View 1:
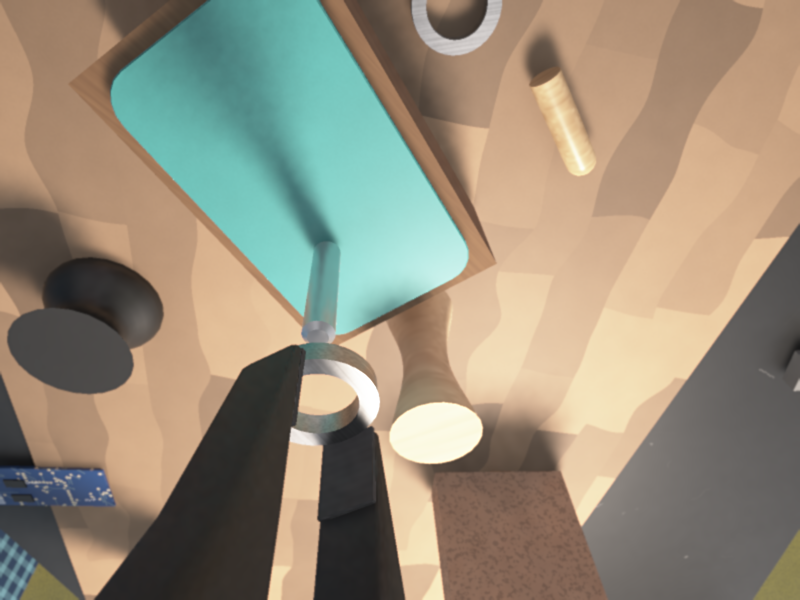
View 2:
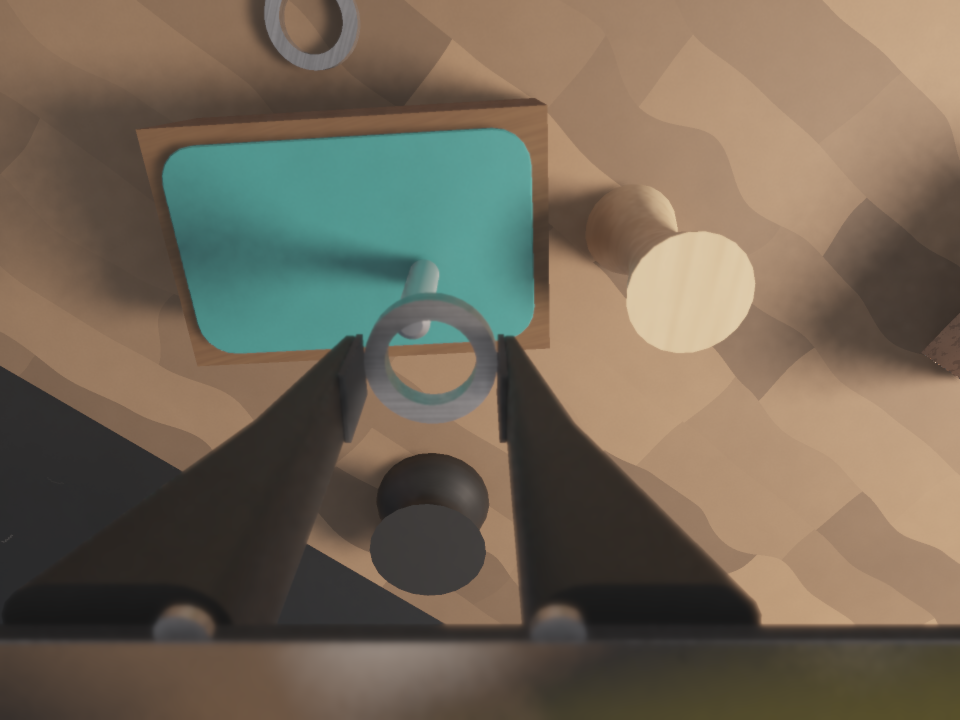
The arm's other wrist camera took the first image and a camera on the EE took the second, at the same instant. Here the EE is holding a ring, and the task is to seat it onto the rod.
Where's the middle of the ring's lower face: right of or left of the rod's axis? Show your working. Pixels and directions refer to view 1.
Leading end at [318, 387], rod at [317, 338]
Gap along the axis ≈ 10.5 mm
Pushed straight on, it lands at [321, 356]
Its miss has a component of 5.4 px right
Scale that way ≈ 4.1 px/mm
Offset = 5.4 / 4.1 = 1.3 mm
So: right
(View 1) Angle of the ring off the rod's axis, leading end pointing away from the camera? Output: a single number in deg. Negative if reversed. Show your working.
Leading end at [318, 387]
10 mm back along its center line: [316, 419]
If it were straight, that would be at [315, 420]
The difference has a component of 0.8 px closer to the camera
At about 3.07 px/mm, that's 0.8 / 3.07 = 0.3 mm
Its back end leans asin(0.3 / 10) = 2° that way, so its leading end points farther from the camera
So: 2
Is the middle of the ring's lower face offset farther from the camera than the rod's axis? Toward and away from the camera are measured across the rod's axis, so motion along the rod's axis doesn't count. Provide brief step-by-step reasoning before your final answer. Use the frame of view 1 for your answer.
View 1: leading end at [318, 387], rod at [317, 338]
View 2: leading end at [432, 354], rod at [411, 325]
Let g be the gap along the axis, d the offset away from view 1's camera, and s the offset to the right in view 1
s ≈ 1.3 mm
In view 1 it looks 11.3 mm out along the axis: 0.65 g + 0.76 d - 0.01 s = 11.3
In view 2 it looks 6.0 mm across the axis (right is positive): 0.93 d + 0.37 s = 6.0
Solving: g = 10.5 mm, d = 5.9 mm
So: yes
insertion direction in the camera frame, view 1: [-0.06, -0.59, 0.80]
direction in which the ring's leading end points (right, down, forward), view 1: [-0.09, -0.57, 0.81]
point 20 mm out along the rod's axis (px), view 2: [401, 361]
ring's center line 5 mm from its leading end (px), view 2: [430, 362]
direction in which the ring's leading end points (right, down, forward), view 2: [0.00, -0.38, 0.92]
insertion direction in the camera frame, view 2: [0.00, -0.42, 0.91]
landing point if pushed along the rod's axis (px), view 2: [435, 335]
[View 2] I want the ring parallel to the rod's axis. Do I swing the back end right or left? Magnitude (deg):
right, 1°
